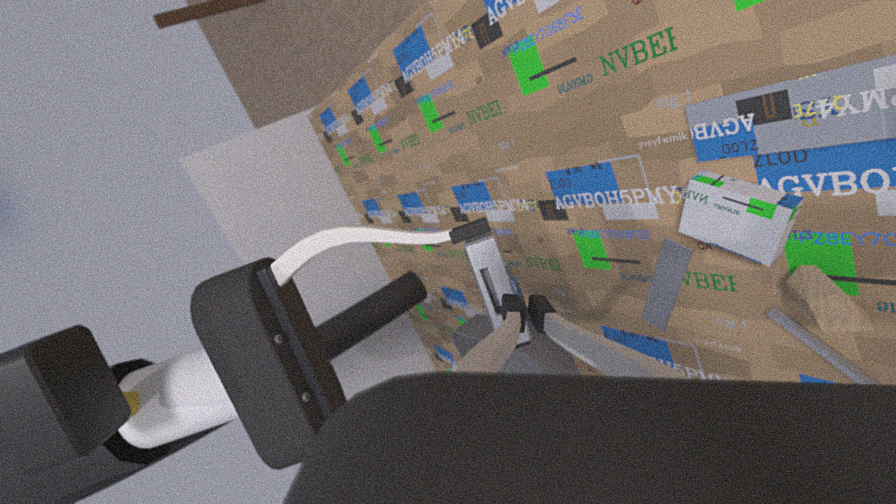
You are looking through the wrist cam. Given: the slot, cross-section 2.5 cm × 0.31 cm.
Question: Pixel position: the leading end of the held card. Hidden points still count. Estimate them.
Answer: (513,288)
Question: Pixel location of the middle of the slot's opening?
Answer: (491,292)
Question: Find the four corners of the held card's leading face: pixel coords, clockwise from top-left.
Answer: (503,266), (508,265), (522,309), (518,311)
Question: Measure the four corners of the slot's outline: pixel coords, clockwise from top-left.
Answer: (480,270), (486,268), (502,313), (497,315)
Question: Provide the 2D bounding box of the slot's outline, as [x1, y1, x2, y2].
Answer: [480, 268, 502, 315]
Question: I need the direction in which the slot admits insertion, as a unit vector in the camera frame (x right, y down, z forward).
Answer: [0.08, -0.22, 0.97]
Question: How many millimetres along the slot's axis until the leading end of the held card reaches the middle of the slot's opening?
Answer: 1 mm
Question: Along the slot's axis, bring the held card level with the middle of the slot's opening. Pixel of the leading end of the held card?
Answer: (513,287)
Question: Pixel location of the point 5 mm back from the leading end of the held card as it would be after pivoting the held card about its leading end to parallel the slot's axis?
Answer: (514,291)
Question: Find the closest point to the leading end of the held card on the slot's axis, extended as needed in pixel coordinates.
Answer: (491,292)
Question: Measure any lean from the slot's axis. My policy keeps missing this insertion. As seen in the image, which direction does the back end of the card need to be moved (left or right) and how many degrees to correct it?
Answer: Left, 5 degrees
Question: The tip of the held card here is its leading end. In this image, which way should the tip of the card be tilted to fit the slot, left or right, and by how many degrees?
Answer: Right, 5 degrees
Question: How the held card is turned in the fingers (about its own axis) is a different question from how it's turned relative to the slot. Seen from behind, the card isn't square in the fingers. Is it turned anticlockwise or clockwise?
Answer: anticlockwise
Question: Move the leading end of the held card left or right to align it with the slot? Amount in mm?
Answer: Left, 11 mm
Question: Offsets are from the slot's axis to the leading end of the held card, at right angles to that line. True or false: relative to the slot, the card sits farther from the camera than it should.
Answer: False
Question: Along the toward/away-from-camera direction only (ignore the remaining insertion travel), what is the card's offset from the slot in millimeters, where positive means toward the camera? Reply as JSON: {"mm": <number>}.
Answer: {"mm": 1}
